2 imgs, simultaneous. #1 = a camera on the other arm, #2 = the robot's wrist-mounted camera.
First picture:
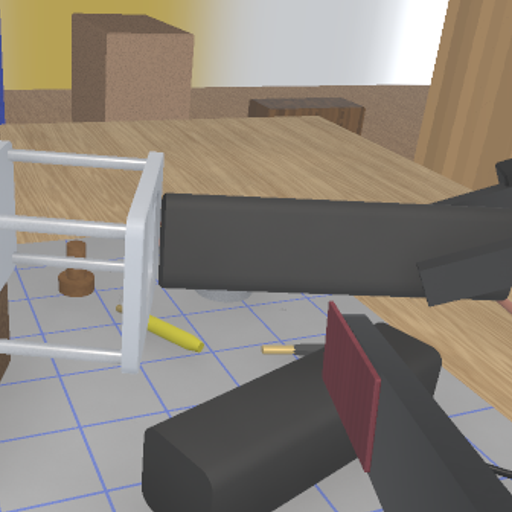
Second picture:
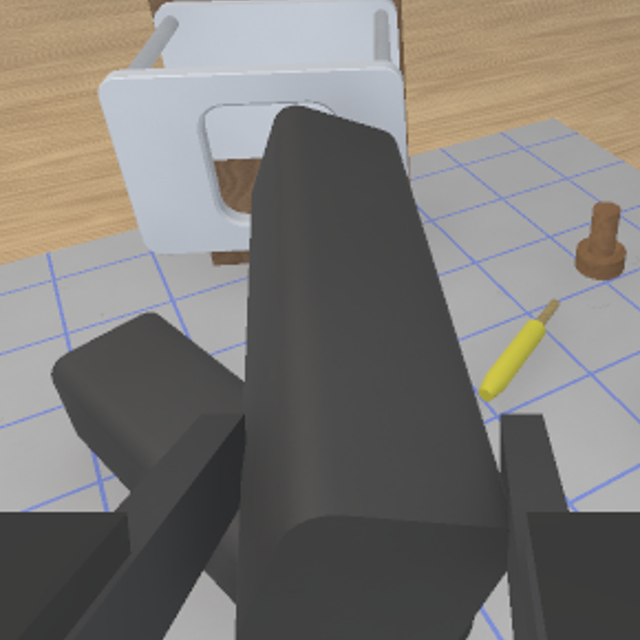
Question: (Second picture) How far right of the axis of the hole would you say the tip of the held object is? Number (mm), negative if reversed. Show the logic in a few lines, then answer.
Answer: Tip at [324, 173], hole at [276, 166]
Gap along the axis ≈ 2.5 mm
Pushed straight in, it lands at [325, 169]
Its miss has a component of 49.0 px right
Scale that way ≈ 3.51 px/mm
Offset = 49.0 / 3.51 = 14.0 mm
Final answer: +14.0
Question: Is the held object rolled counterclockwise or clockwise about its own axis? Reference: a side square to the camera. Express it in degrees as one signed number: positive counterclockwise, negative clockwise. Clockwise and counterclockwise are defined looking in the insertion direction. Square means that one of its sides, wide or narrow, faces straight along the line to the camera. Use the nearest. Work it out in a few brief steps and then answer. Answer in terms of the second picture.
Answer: Across its tip, its midline runs from [262, 156] to [383, 188]
Square to the camera, that would run from [261, 179] to [386, 166]
So it's rolled about 24° clockwise
Final answer: -24
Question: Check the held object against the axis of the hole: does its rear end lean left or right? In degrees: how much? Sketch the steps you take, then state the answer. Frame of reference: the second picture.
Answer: Tip at [324, 173]
50 mm back along its center line: [337, 273]
If it were straight, that would be at [314, 274]
The difference has a component of 22.7 px right
At about 4.28 px/mm, that's 22.7 / 4.28 = 5.3 mm
Its rear end leans asin(5.3 / 50) = 6° that way, so its tip points left
Final answer: right, 6 degrees
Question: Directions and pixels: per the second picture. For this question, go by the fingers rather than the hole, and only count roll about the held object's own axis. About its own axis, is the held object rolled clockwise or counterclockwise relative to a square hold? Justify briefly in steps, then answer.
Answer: Across its tip, its midline runs from [262, 156] to [383, 188]
Square in the fingers, that would run from [261, 179] to [386, 166]
So it's rolled about 24° clockwise
Final answer: clockwise
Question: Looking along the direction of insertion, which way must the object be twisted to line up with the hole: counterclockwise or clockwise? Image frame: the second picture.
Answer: counterclockwise
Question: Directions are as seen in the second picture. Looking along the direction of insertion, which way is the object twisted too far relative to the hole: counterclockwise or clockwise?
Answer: clockwise
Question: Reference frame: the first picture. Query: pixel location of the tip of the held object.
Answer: [162, 240]
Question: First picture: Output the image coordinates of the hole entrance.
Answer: [152, 250]
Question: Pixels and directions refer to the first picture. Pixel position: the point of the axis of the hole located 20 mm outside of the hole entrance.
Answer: [205, 255]
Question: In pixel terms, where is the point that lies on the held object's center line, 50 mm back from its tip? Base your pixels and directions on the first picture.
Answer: [287, 245]
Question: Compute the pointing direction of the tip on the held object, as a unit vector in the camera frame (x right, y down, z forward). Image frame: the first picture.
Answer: [-1.00, -0.04, -0.05]
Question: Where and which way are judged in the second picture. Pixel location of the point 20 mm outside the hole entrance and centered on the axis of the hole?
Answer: [268, 201]
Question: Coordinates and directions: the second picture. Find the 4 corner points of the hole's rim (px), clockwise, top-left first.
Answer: [195, 108], [334, 103], [347, 218], [222, 224]
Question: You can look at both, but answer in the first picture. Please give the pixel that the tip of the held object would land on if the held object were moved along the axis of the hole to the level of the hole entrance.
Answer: [155, 240]
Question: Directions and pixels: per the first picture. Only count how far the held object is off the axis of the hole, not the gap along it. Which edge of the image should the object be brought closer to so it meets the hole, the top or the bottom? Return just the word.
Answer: bottom
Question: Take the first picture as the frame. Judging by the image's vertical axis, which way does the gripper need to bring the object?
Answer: Down
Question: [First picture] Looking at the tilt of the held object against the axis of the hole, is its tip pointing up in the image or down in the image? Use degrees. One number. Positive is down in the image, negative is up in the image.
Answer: +2
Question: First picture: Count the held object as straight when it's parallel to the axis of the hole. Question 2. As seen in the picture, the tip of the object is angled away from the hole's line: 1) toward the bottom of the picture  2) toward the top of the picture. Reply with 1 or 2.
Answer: 1
